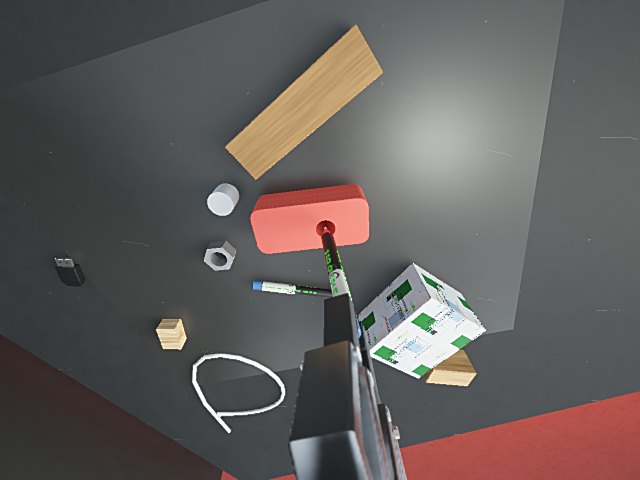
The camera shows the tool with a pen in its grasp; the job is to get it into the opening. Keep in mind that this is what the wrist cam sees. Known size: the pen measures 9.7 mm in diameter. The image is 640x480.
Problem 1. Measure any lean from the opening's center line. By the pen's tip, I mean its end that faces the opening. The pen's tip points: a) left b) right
a
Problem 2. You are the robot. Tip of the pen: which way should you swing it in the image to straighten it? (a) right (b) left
a
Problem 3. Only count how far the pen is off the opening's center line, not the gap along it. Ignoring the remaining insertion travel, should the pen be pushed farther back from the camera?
Yes.
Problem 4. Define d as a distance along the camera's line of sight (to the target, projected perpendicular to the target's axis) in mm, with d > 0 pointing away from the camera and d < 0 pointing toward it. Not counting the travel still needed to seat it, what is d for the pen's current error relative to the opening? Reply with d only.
-5.2
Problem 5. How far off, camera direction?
5.2 mm too close to the camera.
